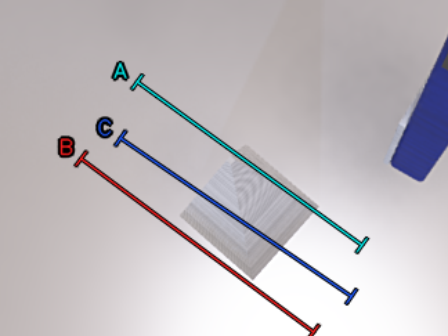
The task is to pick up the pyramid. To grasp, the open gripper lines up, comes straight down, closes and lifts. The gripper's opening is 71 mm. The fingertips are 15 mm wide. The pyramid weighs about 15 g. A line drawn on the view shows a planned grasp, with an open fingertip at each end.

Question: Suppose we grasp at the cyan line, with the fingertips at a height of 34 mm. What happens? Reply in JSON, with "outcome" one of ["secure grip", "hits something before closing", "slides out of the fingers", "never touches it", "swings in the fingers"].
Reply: {"outcome": "secure grip"}
